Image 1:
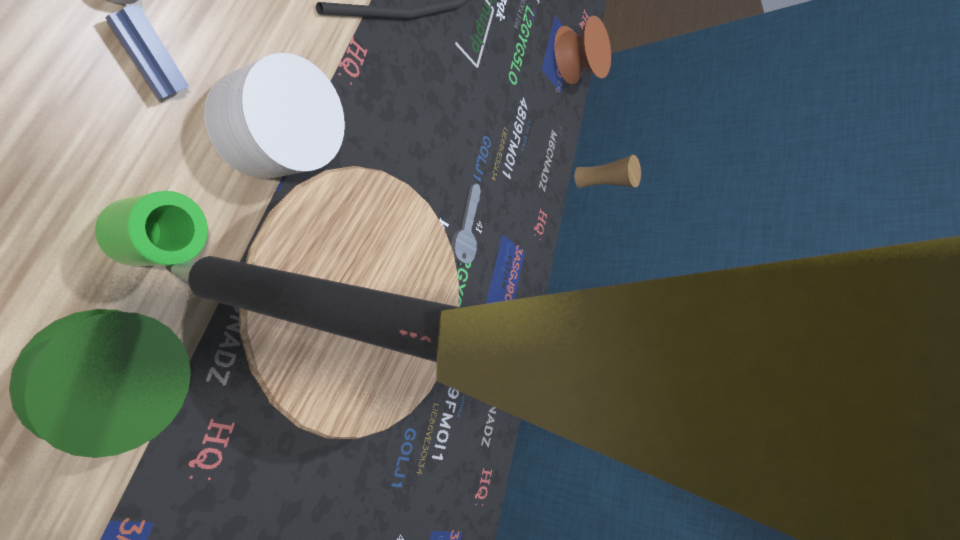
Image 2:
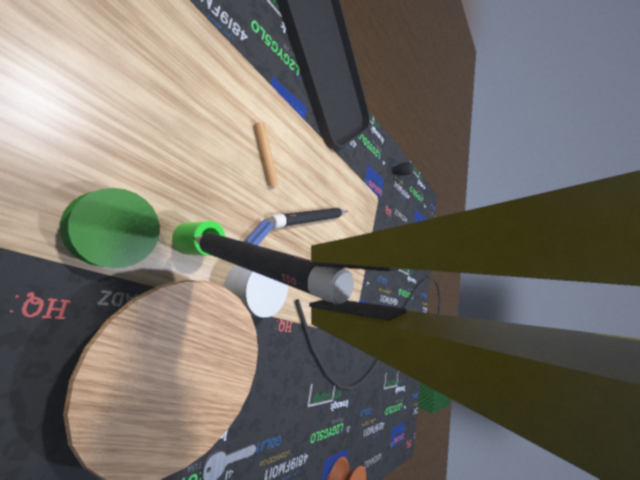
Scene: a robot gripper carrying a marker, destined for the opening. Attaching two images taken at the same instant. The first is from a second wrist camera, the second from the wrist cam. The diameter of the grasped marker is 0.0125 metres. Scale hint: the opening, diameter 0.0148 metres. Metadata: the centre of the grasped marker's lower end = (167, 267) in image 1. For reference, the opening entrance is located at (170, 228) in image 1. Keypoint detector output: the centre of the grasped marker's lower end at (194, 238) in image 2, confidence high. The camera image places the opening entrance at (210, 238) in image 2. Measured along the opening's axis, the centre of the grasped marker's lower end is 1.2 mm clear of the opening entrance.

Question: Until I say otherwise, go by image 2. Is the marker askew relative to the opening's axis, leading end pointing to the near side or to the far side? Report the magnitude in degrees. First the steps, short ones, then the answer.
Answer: If it were straight, the marker would be seen about 29° from end-on
It's seen about 23° from end-on
Its back end leans 29 - 23 = 6° to the near side, so its leading end points to the far side
Final answer: 6° to the far side

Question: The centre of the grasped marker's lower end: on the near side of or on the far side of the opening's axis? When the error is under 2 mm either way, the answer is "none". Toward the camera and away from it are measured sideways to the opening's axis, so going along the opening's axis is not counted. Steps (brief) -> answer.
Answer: Image 2: leading end at (194, 238), opening at (210, 238)
Image 1: leading end at (167, 267), opening at (170, 228)
Let g be the gap along the axis, d the offset away from image 2's camera, and s the offset downward in image 2
s ≈ -0.3 mm
In image 2 it looks -9.9 mm out along the axis: 0.53 g + 0.85 d = -9.9
In image 1 it looks 11.9 mm across the axis (down is positive): -0.96 d + 0.27 s = 11.9
Solving: g = 1.3 mm, d = -12.5 mm
Final answer: near side

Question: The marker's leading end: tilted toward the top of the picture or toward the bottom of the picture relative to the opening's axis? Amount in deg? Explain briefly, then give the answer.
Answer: Leading end at (194, 238)
50 mm back along its center line: (233, 251)
If it were straight, that would be at (244, 237)
The difference has a component of 13.2 px toward the bottom of the picture
At about 1.91 px/mm, that's 13.2 / 1.91 = 6.9 mm
Its back end leans asin(6.9 / 50) = 8° that way, so its leading end points toward the top of the picture
Final answer: 8° up
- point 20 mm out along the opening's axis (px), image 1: (200, 224)
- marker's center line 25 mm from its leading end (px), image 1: (215, 278)
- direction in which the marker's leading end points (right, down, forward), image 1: [-0.85, -0.14, 0.51]
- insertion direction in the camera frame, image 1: [-0.78, 0.00, 0.62]
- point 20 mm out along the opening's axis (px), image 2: (228, 238)
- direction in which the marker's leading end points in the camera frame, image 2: [-0.69, -0.14, 0.71]
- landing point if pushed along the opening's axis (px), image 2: (193, 238)
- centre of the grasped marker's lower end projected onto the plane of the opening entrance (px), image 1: (165, 267)

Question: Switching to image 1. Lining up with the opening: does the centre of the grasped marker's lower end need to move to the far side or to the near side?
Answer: far side

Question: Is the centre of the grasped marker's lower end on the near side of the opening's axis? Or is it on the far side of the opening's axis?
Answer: near side

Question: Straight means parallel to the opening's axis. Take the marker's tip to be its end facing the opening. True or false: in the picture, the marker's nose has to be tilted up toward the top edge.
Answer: False

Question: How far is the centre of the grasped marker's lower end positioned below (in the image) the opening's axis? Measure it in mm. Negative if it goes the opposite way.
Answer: +12.2
